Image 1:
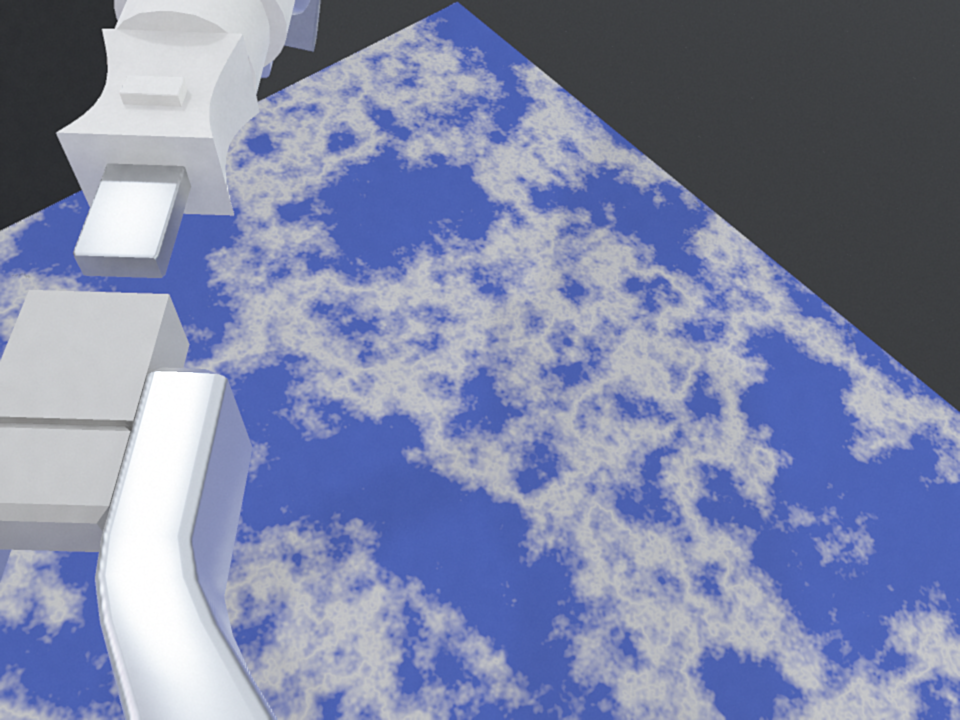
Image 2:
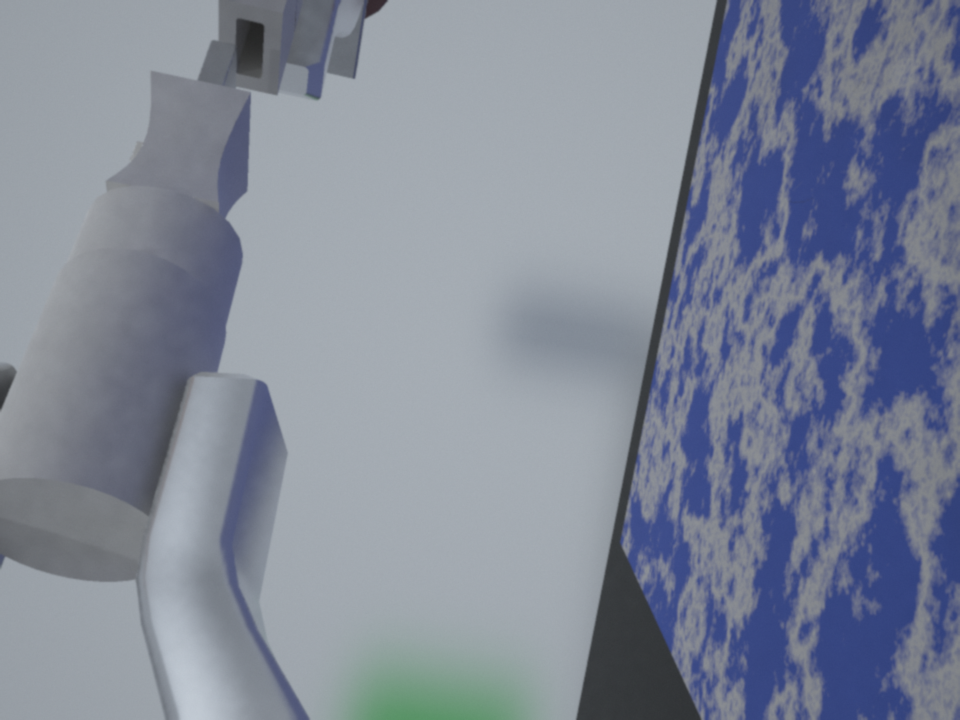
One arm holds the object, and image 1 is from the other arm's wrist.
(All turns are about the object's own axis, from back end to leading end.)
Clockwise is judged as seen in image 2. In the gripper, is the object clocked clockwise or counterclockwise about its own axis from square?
Clockwise
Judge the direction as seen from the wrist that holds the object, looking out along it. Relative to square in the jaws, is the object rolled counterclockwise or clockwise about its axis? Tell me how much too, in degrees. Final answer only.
Clockwise, 12°
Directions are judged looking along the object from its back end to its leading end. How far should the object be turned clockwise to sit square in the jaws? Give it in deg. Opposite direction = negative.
-12
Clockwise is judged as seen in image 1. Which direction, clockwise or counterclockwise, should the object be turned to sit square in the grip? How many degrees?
Clockwise, 12°
